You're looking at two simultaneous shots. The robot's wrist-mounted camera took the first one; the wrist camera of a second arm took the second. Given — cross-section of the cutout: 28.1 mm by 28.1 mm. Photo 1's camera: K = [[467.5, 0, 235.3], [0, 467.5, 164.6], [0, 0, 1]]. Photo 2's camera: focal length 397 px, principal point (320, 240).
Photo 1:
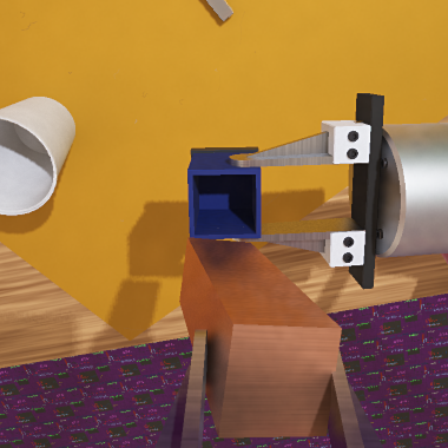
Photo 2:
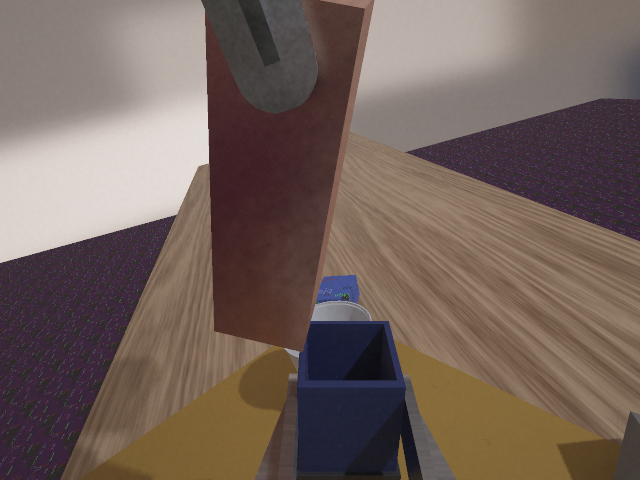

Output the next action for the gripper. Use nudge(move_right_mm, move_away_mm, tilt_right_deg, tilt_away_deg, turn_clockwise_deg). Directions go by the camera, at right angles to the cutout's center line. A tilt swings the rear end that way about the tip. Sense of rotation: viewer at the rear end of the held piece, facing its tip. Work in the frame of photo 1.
nudge(2.9, -26.0, -11, 9, -9)

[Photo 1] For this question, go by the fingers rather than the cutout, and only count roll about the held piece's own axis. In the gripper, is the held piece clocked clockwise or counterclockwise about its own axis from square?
clockwise
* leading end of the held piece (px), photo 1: (215, 271)
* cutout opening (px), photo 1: (224, 205)
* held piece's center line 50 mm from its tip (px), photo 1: (242, 316)
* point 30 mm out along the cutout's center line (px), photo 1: (224, 228)
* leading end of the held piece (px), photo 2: (270, 309)
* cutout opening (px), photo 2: (348, 349)
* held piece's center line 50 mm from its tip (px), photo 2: (283, 175)
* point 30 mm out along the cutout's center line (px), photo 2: (350, 271)
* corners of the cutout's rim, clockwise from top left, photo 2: (307, 324), (383, 324), (397, 380), (304, 380)
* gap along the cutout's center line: 13 mm
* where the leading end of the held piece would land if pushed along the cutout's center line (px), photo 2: (272, 341)
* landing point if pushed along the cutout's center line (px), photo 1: (216, 258)
